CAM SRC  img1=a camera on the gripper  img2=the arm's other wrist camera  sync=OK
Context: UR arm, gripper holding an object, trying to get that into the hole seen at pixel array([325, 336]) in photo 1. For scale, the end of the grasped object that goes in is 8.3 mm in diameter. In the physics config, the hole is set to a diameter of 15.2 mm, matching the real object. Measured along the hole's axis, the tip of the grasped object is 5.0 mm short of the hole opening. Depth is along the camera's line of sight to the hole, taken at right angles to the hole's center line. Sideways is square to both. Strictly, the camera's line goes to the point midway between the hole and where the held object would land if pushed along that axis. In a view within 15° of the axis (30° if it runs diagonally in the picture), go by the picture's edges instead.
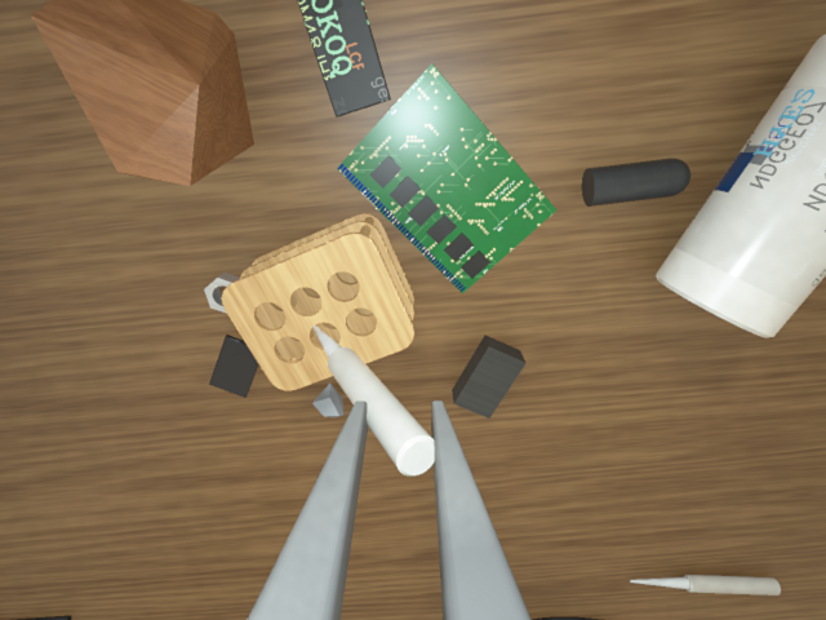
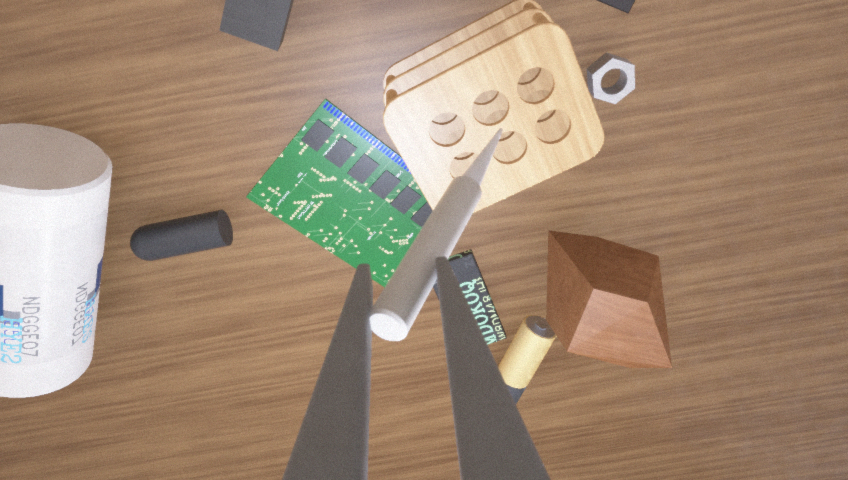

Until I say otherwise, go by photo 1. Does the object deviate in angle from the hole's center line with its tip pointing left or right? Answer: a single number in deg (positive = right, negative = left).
-20
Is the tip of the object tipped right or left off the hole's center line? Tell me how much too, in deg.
left, 20°
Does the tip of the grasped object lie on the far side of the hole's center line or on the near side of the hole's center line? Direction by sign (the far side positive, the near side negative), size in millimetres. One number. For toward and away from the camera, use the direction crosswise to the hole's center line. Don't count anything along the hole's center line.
-5.4
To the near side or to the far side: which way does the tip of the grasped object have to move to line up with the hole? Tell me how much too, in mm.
far side, 5.4 mm
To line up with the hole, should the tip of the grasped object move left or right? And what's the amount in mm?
right, 6.2 mm
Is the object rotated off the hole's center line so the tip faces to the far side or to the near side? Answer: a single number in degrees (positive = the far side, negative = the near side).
16
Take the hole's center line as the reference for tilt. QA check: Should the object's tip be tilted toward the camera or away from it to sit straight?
The tip should be tilted 16° toward the camera.
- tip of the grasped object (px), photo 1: (314, 326)
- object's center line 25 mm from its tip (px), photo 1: (328, 344)
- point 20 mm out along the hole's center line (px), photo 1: (317, 356)
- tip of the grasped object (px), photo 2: (501, 129)
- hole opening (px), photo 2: (490, 108)
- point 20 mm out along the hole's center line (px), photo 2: (498, 127)
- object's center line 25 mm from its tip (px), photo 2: (482, 160)
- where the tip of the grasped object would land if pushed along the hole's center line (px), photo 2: (499, 125)
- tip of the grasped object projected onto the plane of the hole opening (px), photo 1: (316, 322)
